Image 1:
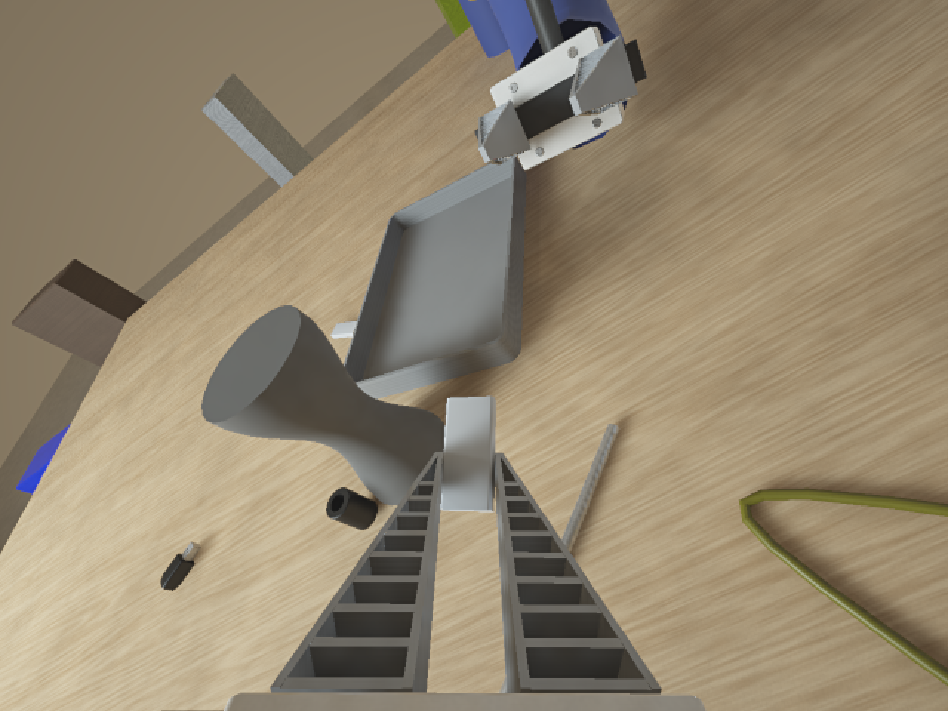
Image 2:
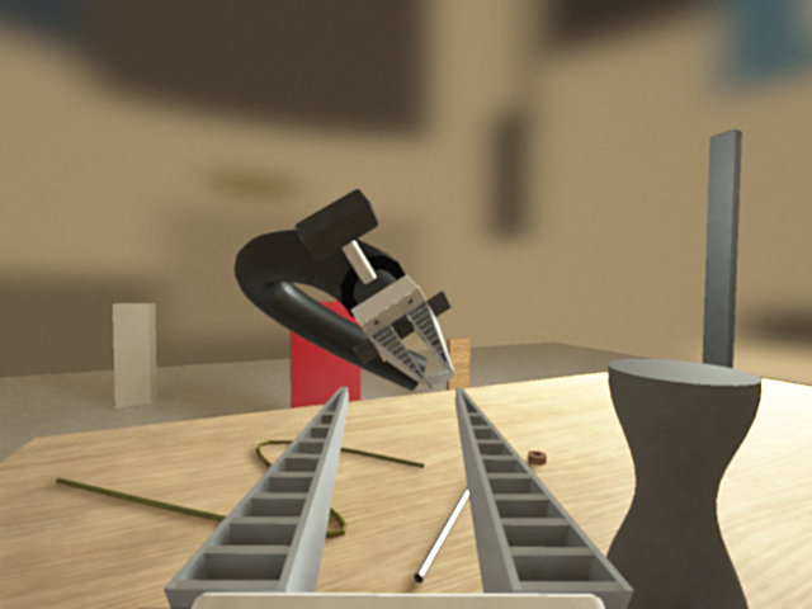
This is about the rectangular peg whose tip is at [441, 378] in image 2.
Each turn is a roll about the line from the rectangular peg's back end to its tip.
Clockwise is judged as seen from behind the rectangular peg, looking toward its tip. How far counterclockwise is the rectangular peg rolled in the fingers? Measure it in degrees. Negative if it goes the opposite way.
+15
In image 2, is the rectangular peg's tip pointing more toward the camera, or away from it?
Toward
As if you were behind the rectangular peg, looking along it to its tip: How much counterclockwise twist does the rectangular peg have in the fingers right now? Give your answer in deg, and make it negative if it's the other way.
+15
